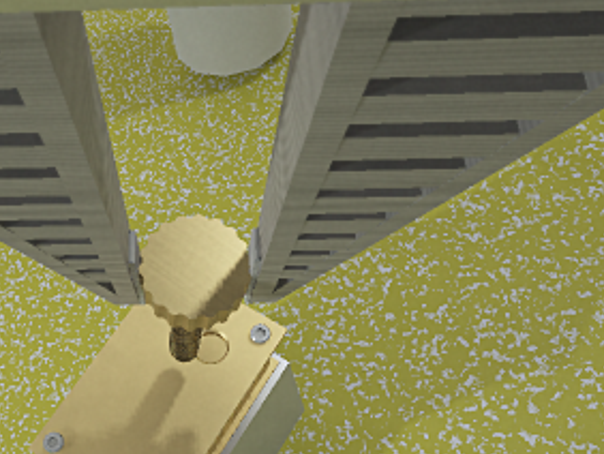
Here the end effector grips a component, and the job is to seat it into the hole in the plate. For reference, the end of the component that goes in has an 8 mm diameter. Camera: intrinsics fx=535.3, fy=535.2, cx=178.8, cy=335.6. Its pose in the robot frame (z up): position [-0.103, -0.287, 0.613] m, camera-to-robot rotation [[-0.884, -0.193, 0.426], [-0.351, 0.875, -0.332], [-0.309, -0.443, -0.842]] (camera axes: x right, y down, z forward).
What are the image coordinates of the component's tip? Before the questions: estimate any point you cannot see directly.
(184, 348)

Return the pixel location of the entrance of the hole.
(210, 346)

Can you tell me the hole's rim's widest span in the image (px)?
33

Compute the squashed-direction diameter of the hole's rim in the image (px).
31

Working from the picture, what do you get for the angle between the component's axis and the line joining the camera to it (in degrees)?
16

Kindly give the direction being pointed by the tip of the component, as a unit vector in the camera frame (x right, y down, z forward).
[-0.03, 0.29, 0.96]

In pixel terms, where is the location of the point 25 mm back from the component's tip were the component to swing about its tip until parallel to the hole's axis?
(172, 313)

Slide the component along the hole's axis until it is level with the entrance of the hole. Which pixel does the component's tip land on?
(188, 362)

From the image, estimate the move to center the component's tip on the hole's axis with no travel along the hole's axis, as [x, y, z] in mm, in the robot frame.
[-4.3, -6.5, -0.6]

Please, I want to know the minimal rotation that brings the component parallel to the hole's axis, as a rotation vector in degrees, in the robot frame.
[0, 8, -1]

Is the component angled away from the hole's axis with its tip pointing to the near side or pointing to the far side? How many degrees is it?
4 deg to the far side

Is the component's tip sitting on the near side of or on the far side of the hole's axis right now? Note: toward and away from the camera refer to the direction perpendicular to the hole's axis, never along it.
Near side

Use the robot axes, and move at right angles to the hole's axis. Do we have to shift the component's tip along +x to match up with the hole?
No

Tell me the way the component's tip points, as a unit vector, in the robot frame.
[0.38, -0.06, -0.92]

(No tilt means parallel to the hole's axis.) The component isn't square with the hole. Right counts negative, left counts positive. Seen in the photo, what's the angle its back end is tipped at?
-7°

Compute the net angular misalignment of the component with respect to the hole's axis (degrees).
8
